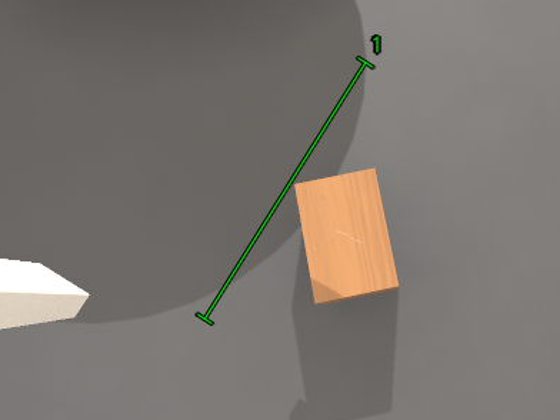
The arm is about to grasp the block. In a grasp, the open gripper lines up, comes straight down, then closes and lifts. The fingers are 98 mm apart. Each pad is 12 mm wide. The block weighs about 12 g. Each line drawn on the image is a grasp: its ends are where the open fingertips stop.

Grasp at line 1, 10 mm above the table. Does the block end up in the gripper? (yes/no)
no
